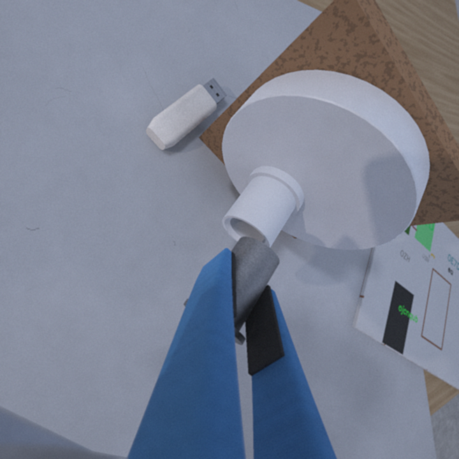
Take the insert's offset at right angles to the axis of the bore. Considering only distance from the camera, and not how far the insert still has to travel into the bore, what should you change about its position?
Move it farther from the camera
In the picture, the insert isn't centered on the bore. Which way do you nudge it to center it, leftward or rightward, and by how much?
Leftward, 8 mm
